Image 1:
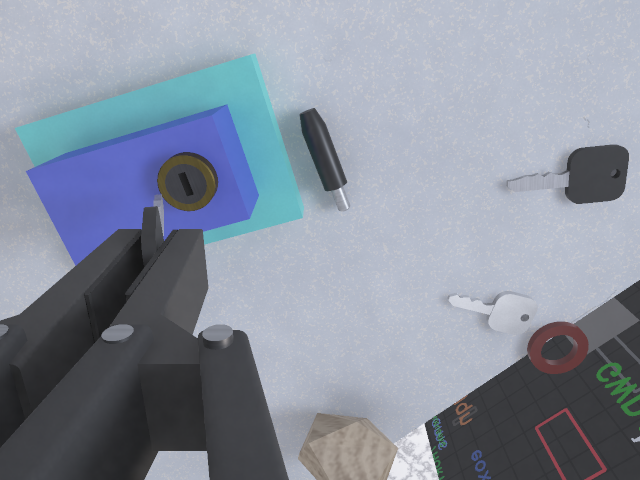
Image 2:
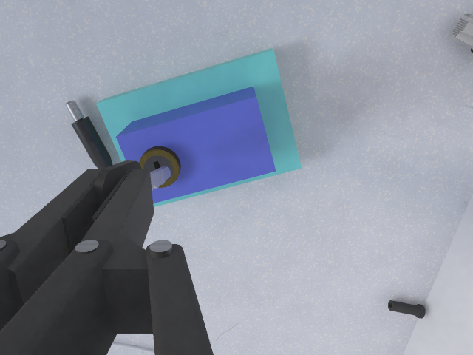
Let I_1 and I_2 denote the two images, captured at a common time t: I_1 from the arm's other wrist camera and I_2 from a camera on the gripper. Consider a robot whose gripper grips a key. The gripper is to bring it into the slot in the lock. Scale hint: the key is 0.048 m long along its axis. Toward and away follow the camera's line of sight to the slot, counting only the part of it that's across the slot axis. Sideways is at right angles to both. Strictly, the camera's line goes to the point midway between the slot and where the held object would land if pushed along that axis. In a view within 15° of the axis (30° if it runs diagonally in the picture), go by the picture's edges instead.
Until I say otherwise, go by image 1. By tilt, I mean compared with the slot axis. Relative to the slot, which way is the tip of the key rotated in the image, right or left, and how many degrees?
Left, 15 degrees

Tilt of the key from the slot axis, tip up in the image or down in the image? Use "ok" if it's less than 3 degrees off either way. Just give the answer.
Up

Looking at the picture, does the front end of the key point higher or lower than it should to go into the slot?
higher

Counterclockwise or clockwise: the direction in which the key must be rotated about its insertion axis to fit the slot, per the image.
counterclockwise

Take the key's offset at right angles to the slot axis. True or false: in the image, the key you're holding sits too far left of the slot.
True

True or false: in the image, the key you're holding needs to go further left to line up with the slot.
False

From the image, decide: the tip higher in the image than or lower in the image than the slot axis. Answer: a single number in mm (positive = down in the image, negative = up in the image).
1.7
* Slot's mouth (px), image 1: (186,184)
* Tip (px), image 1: (158,197)
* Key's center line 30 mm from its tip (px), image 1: (157,248)
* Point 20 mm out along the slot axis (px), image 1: (168,203)
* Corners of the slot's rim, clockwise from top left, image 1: (177,173), (185,171), (194,194), (186,196)
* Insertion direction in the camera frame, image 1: [0.00, -0.38, 0.93]
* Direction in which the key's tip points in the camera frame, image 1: [-0.26, -0.50, 0.83]
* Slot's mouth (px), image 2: (158,169)
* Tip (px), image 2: (168,173)
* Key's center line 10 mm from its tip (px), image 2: (157,179)
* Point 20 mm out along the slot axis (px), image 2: (148,187)
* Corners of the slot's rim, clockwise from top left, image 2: (152,162), (157,160), (164,176), (159,177)
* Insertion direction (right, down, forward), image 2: [0.00, -0.39, 0.92]
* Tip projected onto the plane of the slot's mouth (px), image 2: (171,165)
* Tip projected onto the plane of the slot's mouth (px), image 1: (167,189)
